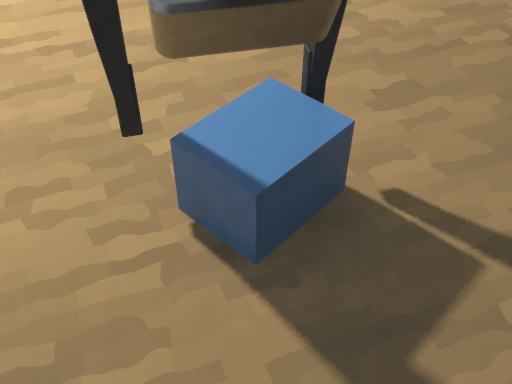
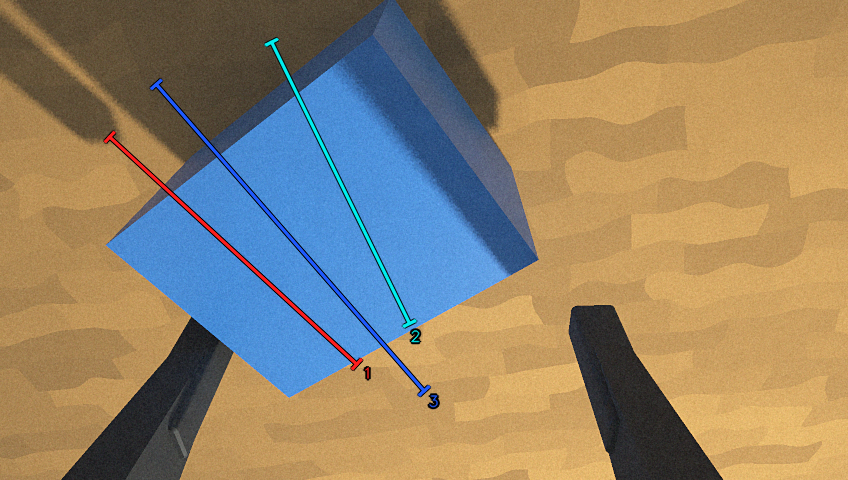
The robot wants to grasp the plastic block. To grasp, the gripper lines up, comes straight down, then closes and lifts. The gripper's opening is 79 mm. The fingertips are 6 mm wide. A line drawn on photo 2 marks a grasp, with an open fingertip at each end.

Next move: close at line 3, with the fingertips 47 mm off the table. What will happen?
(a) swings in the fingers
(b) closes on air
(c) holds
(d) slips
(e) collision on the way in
b
